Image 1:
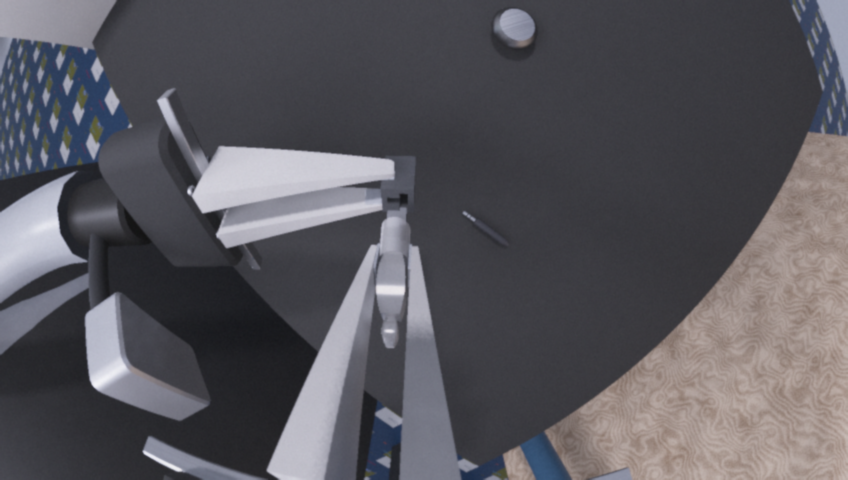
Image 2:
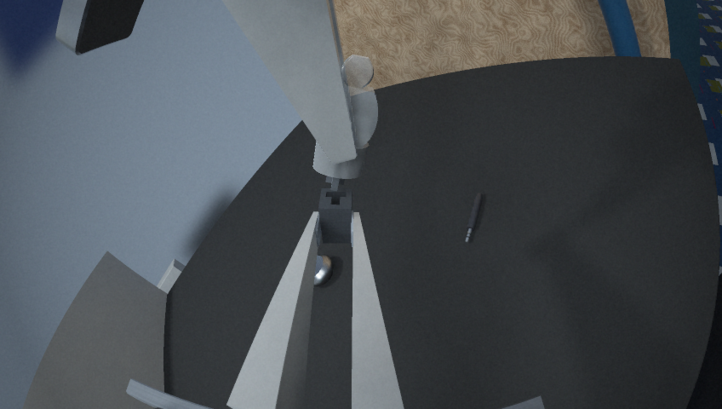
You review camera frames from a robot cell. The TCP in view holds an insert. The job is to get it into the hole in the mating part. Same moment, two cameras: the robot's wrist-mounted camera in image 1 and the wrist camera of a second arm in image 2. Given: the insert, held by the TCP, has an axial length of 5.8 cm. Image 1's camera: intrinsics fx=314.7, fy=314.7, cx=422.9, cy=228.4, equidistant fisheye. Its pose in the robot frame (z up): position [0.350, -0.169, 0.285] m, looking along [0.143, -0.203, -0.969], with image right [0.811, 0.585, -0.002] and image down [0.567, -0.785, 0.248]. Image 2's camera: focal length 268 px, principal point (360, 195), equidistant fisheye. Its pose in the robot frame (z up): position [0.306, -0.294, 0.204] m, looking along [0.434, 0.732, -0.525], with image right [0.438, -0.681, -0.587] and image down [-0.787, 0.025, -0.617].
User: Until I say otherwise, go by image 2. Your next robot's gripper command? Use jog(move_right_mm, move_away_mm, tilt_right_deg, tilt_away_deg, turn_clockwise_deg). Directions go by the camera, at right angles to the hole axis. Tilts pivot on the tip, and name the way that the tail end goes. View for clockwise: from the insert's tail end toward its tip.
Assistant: jog(0.3, -0.3, -11, 1, 0)
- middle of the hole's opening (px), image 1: (397, 201)
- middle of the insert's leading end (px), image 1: (397, 212)
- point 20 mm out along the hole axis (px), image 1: (394, 235)
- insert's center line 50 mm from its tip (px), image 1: (390, 326)
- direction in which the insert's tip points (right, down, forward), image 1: [0.02, -0.88, 0.47]
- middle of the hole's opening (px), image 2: (335, 197)
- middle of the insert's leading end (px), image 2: (334, 185)
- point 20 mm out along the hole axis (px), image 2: (333, 161)
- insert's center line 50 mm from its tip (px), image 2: (356, 76)
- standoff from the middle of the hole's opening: 7.2 mm
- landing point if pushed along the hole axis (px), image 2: (335, 197)
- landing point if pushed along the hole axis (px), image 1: (398, 200)
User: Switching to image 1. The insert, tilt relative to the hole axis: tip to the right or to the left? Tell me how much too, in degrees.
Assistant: left, 1 degree
